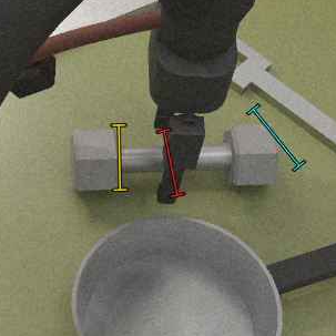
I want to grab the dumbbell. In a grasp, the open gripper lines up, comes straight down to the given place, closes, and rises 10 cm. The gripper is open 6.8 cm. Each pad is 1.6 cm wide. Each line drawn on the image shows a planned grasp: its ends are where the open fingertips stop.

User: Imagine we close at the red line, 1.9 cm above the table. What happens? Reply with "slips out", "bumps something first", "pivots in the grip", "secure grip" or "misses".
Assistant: secure grip
